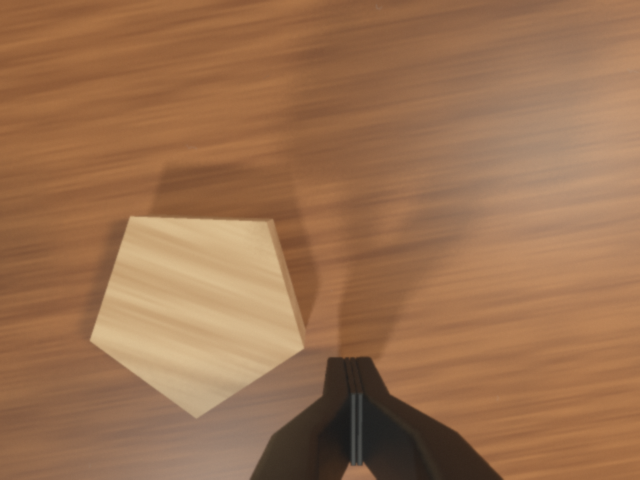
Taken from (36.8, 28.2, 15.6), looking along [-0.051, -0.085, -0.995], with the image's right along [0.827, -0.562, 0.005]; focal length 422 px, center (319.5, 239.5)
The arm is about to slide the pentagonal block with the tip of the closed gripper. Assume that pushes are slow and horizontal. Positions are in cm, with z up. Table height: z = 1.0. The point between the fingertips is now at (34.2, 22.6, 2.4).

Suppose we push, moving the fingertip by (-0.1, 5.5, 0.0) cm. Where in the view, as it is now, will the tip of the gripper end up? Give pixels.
(250, 249)

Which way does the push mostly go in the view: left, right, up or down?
up

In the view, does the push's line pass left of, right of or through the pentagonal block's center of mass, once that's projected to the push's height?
Right of it

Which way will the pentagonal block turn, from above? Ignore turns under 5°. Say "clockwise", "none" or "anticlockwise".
anticlockwise

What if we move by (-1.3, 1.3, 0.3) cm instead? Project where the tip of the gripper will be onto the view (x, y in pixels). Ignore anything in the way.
(293, 381)
